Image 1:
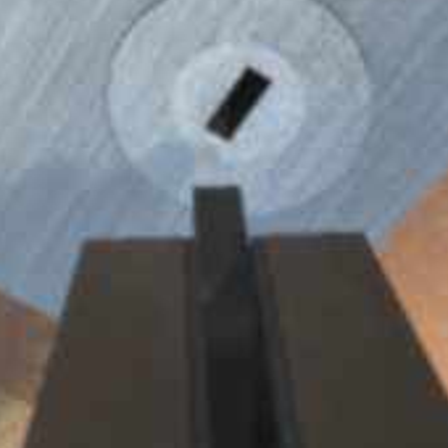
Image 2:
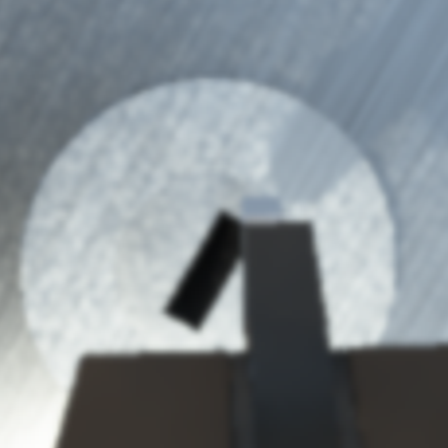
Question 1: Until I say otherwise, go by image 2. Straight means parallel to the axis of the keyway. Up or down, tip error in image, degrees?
Up 11°
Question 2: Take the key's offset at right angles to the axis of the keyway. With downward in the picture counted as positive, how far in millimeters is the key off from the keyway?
-5.1 mm
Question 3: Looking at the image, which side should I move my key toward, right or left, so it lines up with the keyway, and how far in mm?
Left, 2.9 mm
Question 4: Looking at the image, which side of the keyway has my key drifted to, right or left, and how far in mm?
Right, 2.9 mm
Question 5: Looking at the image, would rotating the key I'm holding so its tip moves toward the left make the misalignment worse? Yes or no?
No
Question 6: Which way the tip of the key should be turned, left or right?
It should be turned to the left.
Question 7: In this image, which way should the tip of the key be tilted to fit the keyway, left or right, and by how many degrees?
Left, 6 degrees
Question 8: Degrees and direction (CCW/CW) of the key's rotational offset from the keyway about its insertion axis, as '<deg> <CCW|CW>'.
32 CCW
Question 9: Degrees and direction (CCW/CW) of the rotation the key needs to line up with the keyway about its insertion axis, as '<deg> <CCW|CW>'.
32 CW
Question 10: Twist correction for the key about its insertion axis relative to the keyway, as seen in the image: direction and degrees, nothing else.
clockwise 32°
